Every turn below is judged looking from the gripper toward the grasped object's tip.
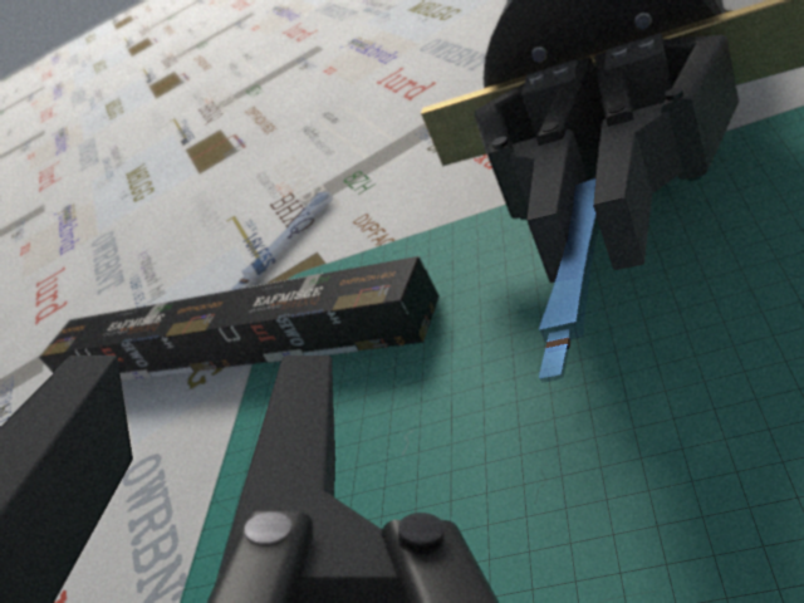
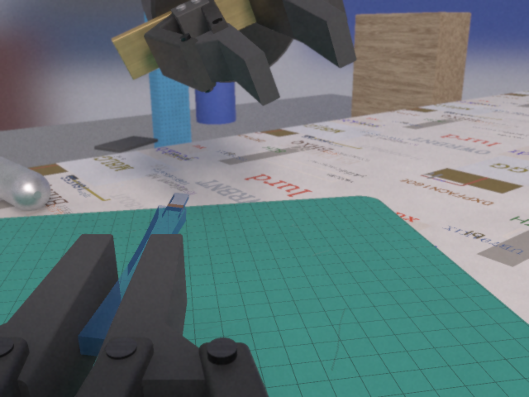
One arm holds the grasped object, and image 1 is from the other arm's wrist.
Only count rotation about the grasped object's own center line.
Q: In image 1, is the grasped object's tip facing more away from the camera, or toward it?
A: Toward
